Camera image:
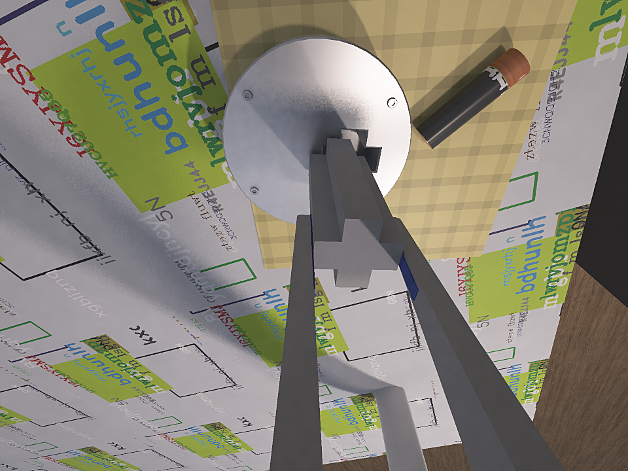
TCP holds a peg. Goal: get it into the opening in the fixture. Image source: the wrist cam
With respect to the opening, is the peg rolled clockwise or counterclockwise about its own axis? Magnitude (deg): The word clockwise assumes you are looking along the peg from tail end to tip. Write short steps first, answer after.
Across its tip, its midline runs from (309, 164) to (362, 166)
Matched to the opening, that would run from (309, 164) to (362, 166)
So it's rolled about 0°
=> 0°
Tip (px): (335, 165)
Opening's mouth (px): (350, 159)
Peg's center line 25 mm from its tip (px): (340, 184)
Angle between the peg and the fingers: 0°
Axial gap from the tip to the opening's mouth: 3.2 mm
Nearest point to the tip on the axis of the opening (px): (351, 161)
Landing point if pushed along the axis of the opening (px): (335, 163)
